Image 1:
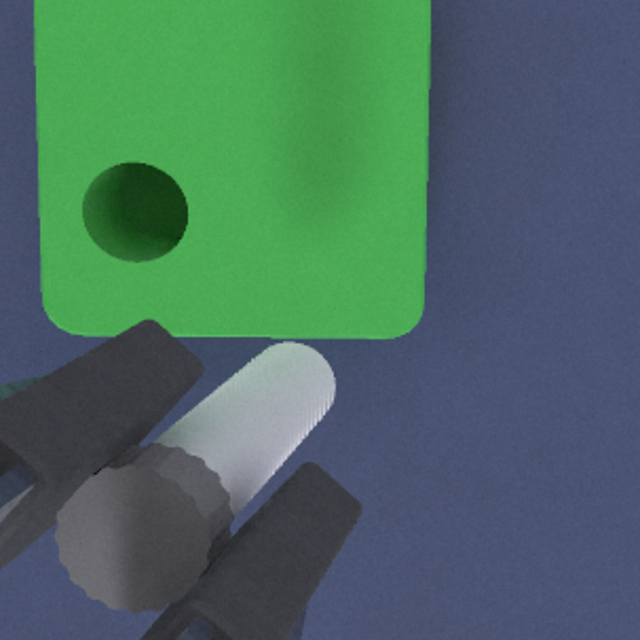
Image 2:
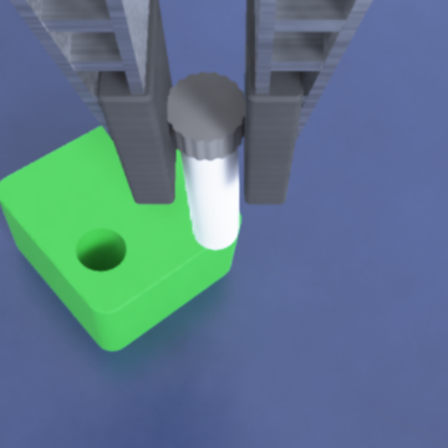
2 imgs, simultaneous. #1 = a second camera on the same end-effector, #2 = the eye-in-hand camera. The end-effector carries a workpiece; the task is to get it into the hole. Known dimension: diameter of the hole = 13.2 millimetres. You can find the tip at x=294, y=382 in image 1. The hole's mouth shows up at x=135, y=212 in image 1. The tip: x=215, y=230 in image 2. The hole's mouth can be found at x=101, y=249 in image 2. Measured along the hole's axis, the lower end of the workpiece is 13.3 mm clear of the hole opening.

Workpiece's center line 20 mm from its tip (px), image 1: x=242, y=432
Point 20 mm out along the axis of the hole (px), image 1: x=98, y=234
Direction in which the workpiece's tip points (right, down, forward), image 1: [0.01, -0.19, 0.98]
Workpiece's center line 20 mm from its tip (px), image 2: x=212, y=191
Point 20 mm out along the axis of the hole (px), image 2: x=94, y=205
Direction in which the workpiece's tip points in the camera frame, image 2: [0.00, 0.29, 0.96]
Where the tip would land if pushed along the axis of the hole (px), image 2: x=211, y=257
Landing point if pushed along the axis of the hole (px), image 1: x=302, y=358
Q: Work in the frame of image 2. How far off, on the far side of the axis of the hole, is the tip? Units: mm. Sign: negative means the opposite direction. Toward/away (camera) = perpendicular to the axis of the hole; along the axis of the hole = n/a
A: -1.7
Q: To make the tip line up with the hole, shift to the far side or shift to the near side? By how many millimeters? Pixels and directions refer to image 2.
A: Far side, 1.7 mm
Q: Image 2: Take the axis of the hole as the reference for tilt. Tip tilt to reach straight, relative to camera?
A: 8° toward the camera.
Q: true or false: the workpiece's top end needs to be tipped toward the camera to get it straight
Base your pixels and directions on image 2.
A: false
